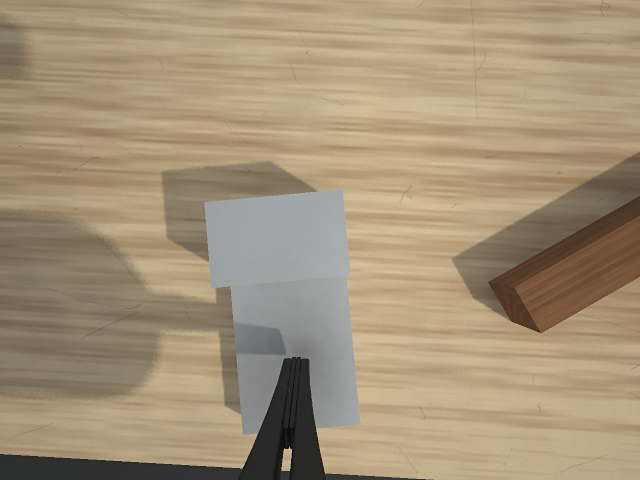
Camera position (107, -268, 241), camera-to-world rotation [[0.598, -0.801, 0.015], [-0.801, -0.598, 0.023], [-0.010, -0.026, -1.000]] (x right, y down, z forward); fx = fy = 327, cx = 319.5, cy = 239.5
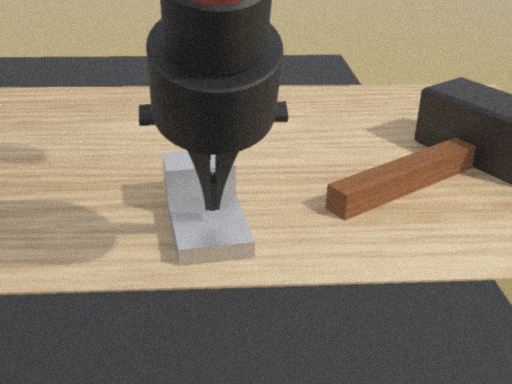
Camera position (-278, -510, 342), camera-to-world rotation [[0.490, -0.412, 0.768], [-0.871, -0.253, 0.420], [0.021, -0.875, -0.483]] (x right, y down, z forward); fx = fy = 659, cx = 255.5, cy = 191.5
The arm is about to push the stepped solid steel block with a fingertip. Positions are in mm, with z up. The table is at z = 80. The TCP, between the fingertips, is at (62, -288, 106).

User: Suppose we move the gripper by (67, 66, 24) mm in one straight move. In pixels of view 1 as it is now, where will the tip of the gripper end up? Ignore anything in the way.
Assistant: (253, 115)

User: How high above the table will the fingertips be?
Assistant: 51 mm

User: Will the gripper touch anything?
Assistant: Yes
